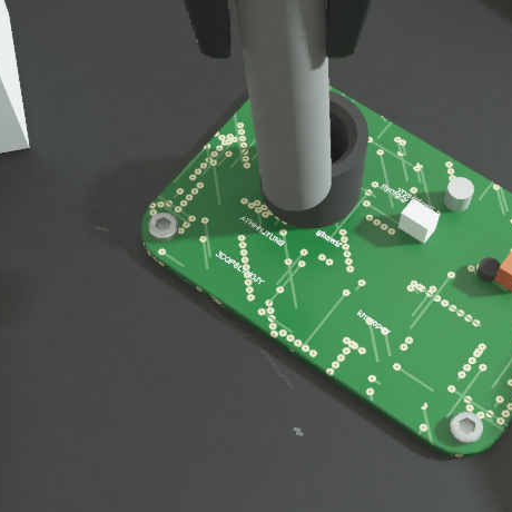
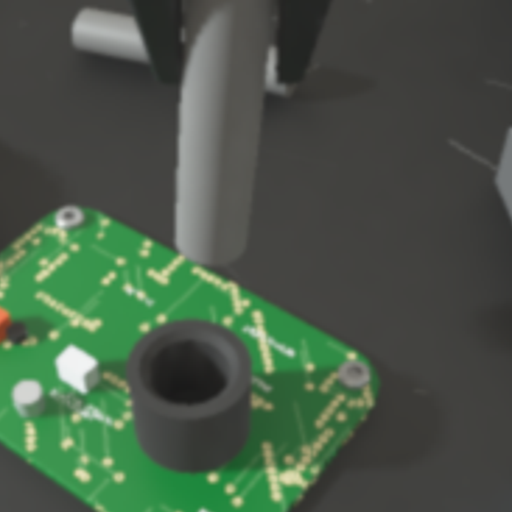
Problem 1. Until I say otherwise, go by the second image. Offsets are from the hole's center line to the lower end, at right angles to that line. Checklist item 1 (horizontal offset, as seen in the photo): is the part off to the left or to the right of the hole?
Right

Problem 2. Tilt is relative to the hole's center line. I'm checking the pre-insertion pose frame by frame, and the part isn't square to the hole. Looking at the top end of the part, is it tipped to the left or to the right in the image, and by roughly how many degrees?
To the right, about 4°

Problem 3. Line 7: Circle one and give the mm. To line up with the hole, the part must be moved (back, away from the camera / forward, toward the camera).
Forward, toward the camera, 17 mm

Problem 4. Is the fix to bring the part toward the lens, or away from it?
Toward the lens, 17 mm.
